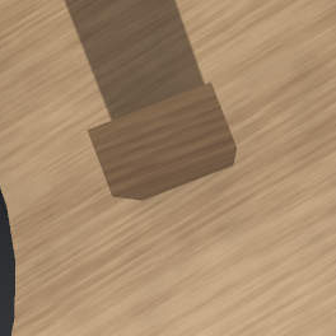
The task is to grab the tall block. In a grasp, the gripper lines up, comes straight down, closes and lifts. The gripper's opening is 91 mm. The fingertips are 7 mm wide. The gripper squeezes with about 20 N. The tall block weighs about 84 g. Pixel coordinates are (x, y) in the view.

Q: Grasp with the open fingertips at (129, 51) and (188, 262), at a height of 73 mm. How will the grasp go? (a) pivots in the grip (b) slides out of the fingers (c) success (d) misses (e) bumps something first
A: c
